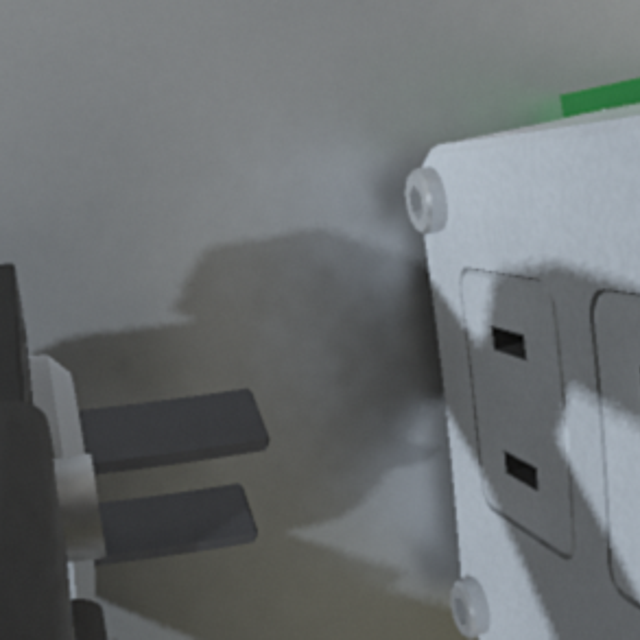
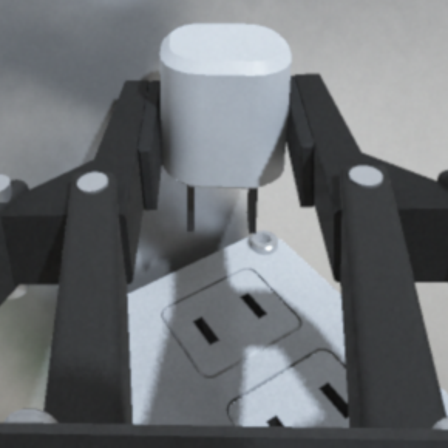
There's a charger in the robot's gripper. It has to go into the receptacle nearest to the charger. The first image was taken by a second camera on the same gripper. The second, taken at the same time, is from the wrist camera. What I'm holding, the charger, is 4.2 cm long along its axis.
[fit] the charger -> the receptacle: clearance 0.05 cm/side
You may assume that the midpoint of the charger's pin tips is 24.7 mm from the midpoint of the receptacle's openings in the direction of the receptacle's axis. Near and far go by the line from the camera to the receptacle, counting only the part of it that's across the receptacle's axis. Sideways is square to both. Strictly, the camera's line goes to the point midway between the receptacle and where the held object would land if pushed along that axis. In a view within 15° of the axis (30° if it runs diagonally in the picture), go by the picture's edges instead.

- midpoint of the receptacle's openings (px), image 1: [515, 407]
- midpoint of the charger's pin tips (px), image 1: [255, 467]
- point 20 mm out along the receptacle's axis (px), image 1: [309, 459]
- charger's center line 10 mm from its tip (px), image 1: [143, 484]
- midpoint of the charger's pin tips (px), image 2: [220, 223]
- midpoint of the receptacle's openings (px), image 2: [230, 317]
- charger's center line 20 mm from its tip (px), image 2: [222, 142]
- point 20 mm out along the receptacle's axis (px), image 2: [225, 244]
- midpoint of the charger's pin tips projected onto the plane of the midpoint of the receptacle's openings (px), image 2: [226, 314]
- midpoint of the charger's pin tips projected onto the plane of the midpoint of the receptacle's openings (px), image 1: [509, 405]
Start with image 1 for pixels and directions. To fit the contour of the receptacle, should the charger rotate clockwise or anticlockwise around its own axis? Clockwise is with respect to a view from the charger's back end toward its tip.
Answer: anticlockwise
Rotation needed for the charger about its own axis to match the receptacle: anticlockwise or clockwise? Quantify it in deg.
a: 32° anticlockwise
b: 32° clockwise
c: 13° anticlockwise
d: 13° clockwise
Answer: a
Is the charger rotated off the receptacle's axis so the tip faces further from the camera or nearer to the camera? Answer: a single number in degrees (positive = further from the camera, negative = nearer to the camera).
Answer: 4
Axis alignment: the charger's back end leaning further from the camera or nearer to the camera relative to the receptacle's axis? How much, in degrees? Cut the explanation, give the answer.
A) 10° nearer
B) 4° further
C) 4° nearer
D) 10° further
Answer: C
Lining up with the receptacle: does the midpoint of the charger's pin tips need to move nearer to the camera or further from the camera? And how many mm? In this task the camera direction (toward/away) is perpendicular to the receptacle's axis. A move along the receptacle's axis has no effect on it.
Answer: nearer, 1 mm
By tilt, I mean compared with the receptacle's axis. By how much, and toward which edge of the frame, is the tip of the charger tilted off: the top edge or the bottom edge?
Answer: 2° toward the bottom edge
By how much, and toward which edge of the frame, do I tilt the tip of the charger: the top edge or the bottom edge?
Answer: 2° toward the top edge
